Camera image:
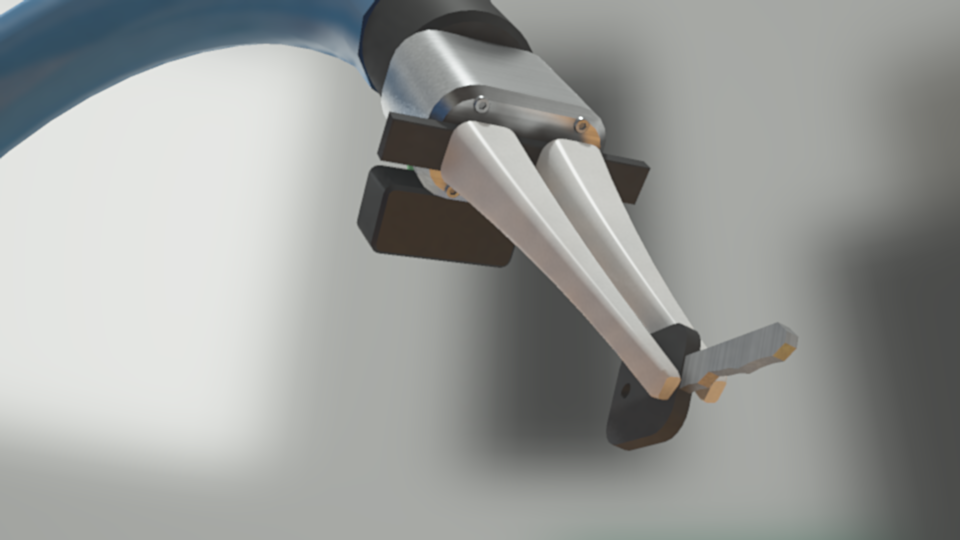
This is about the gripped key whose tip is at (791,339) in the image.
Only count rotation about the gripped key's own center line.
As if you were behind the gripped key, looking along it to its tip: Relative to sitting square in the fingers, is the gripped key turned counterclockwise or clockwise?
Counterclockwise
